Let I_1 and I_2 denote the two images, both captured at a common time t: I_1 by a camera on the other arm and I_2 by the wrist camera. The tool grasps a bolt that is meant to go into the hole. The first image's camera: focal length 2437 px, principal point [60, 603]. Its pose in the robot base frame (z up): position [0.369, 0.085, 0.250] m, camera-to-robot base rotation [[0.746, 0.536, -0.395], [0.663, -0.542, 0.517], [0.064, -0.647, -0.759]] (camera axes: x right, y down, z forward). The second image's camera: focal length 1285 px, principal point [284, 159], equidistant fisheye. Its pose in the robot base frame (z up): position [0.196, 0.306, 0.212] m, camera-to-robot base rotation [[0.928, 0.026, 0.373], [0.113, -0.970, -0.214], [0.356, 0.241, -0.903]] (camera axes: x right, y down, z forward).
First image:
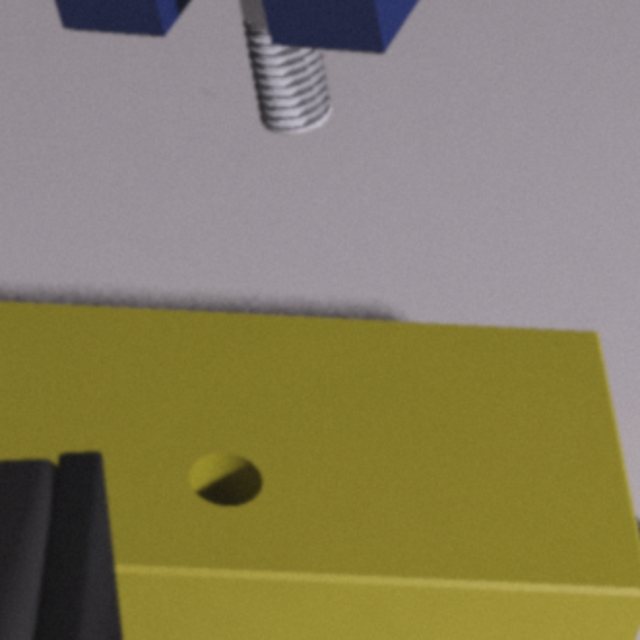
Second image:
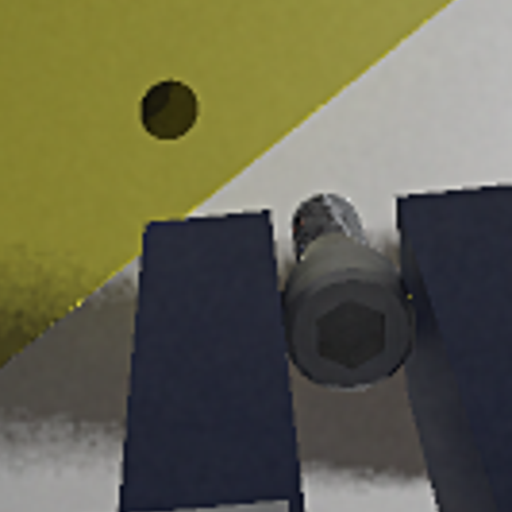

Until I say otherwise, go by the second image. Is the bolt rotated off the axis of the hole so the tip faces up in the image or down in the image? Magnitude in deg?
up, 2°
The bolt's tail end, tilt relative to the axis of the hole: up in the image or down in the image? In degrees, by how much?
down, 2°
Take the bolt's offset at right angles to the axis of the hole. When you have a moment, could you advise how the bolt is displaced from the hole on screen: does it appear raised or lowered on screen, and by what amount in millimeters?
Lowered, 0.8 mm
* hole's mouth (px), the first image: [225, 479]
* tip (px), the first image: [296, 116]
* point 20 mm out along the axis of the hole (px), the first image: [244, 366]
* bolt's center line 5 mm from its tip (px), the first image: [289, 76]
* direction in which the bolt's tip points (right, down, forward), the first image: [0.21, 0.74, 0.63]
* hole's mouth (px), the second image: [169, 110]
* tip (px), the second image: [325, 225]
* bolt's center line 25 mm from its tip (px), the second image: [346, 313]
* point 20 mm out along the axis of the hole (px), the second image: [208, 140]
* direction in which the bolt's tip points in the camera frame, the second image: [-0.05, -0.28, 0.96]
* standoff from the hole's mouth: 5.93 cm
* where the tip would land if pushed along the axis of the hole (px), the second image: [178, 114]
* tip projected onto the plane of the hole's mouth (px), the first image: [232, 488]
